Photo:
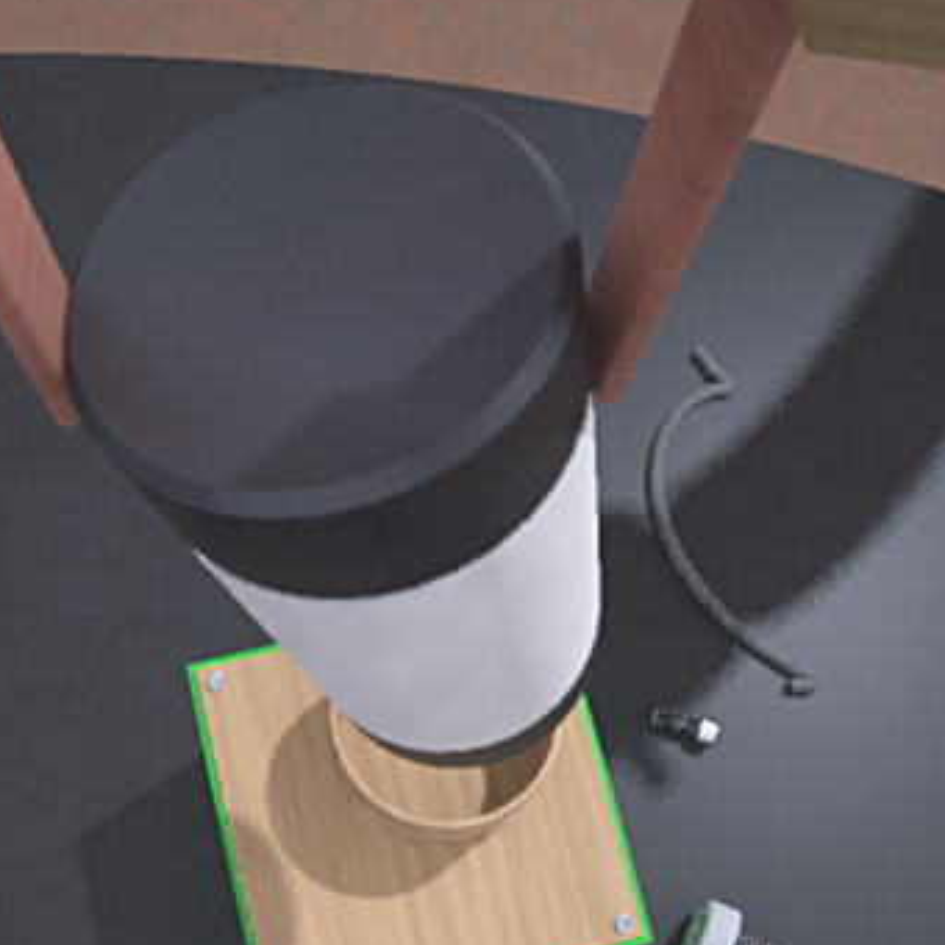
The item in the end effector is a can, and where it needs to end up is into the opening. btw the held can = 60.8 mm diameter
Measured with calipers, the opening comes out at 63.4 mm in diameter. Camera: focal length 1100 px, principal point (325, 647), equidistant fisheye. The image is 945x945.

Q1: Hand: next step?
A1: Swing the can's top 11° to the right, pivoting on its bottom. Shift the can 2 mm to the right. Then slide it straight in.
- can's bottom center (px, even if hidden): (459, 633)
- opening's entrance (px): (447, 712)
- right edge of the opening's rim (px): (556, 710)
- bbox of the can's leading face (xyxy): [333, 514, 589, 760]
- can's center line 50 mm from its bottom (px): (423, 545)
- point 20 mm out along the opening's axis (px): (451, 695)
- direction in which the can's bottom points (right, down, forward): [0.24, 0.30, 0.92]
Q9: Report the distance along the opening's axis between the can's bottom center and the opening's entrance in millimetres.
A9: Hard to tell from nearly end-on: probably 52 to 84 mm. A side view would settle it.
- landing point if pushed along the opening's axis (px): (441, 713)
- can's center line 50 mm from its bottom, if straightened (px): (478, 549)
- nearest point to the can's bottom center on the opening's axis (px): (468, 631)
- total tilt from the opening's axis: 11°
